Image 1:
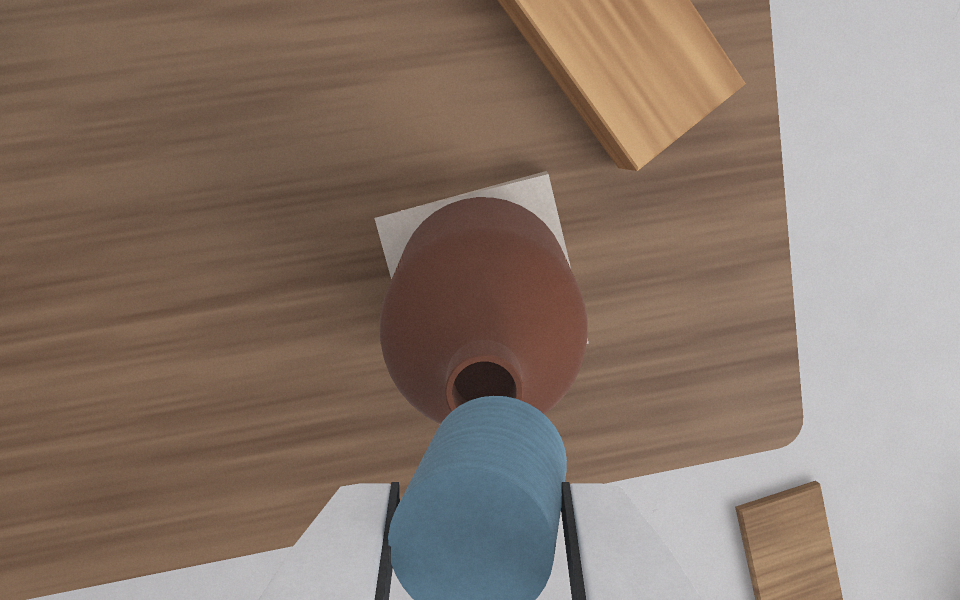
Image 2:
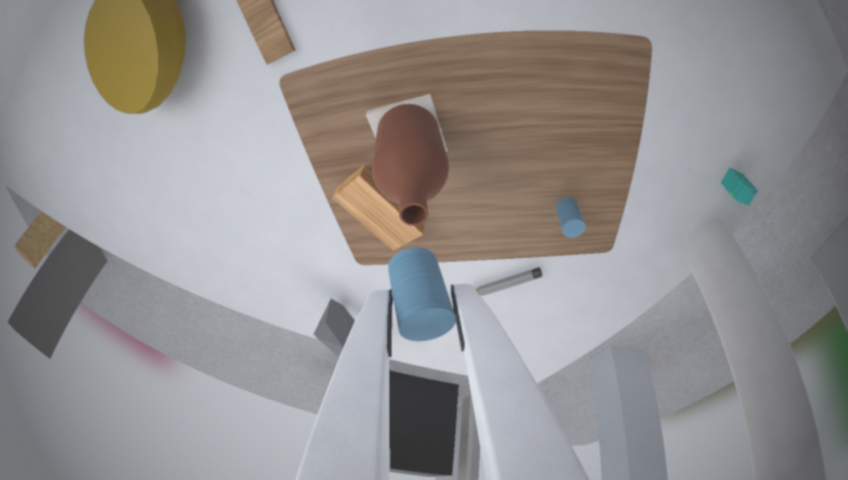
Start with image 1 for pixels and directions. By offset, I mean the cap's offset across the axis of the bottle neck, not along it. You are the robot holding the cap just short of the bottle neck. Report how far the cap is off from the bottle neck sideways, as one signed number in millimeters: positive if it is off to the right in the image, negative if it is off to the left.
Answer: +1.8 mm
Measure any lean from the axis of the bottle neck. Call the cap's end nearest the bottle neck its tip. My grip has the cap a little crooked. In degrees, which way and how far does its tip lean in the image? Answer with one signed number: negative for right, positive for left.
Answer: -8°
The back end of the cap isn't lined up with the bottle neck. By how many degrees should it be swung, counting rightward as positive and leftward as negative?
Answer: +8°
